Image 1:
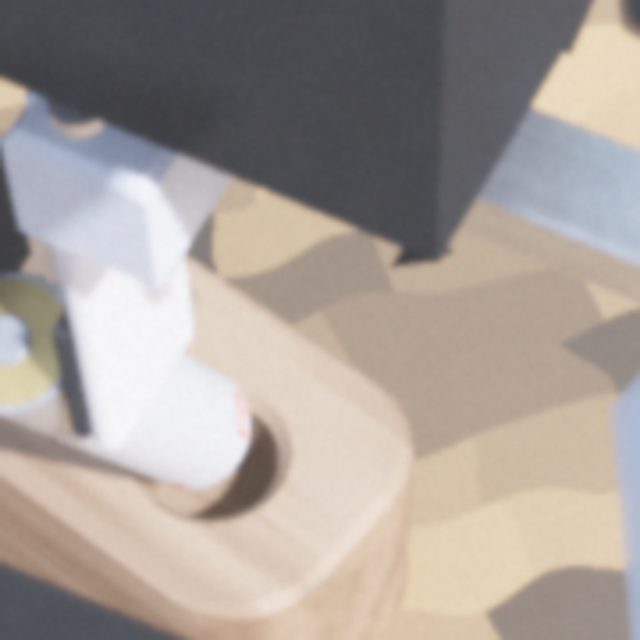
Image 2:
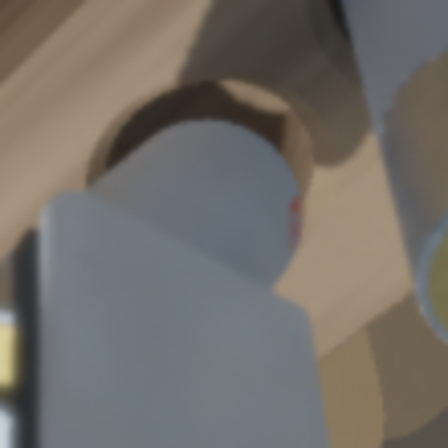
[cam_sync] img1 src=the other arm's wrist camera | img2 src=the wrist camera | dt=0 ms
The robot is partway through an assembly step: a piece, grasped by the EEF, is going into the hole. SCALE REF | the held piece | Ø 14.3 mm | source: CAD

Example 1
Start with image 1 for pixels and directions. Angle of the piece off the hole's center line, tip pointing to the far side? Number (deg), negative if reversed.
19
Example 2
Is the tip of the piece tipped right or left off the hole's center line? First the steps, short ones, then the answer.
Tip at (192,428)
50 mm back along its center line: (10,341)
If it were straight, that would be at (164,167)
The difference has a component of 170.0 px left
At about 10.13 px/mm, that's 170.0 / 10.13 = 16.8 mm
Its rear end leans asin(16.8 / 50) = 20° that way, so its tip points right
So: right
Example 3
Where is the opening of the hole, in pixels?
(211,452)
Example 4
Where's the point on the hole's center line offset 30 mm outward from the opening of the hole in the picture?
(197,310)
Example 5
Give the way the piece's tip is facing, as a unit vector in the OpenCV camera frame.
[0.32, 0.13, 0.94]
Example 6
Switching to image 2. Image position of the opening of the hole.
(210,183)
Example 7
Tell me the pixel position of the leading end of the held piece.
(209,214)
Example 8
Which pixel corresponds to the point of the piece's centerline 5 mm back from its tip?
(193,231)
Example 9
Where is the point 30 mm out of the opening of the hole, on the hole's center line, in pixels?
(245,432)
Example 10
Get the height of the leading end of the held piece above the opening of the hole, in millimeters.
6.9 mm
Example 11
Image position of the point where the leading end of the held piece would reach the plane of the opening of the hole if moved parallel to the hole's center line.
(202,163)
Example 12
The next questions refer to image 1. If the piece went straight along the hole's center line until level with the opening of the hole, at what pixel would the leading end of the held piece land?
(196,459)
